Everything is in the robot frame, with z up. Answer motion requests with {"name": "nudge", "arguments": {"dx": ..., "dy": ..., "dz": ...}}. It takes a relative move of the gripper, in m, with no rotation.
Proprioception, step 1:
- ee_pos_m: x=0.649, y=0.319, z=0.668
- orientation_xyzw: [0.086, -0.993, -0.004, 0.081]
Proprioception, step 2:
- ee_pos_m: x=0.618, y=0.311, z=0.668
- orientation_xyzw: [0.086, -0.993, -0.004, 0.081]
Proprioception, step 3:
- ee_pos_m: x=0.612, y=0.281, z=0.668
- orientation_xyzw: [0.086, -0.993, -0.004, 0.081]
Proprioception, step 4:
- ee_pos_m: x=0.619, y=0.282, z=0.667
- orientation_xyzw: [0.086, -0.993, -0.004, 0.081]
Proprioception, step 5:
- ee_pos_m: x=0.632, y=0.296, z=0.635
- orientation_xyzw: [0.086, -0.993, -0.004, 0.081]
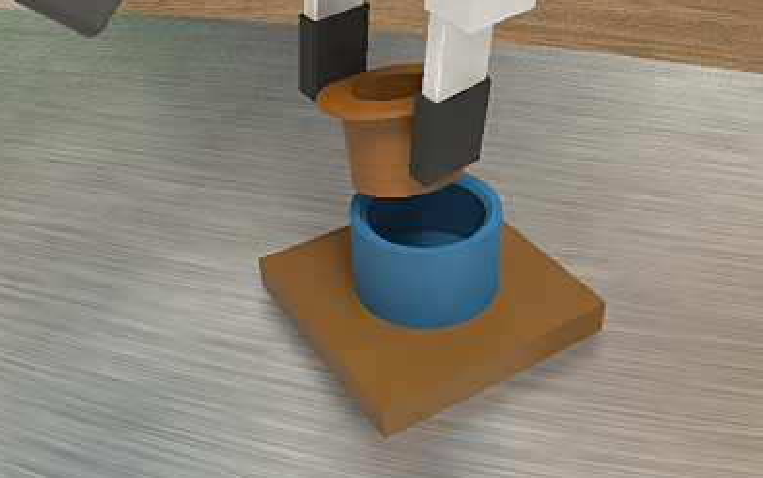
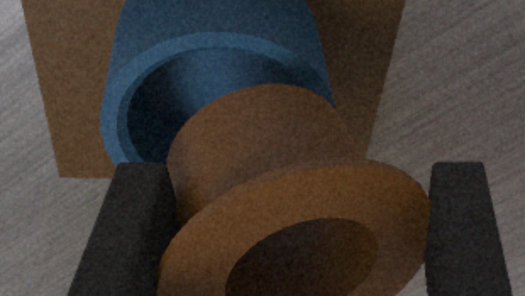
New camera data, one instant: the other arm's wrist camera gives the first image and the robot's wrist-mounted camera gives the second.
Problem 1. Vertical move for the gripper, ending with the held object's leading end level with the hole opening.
{"name": "nudge", "arguments": {"dx": 0.000, "dy": 0.000, "dz": -0.010}}

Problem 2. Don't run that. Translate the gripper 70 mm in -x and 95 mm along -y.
{"name": "nudge", "arguments": {"dx": -0.070, "dy": -0.095, "dz": 0.000}}

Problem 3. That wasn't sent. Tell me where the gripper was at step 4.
x=0.619, y=0.282, z=0.667
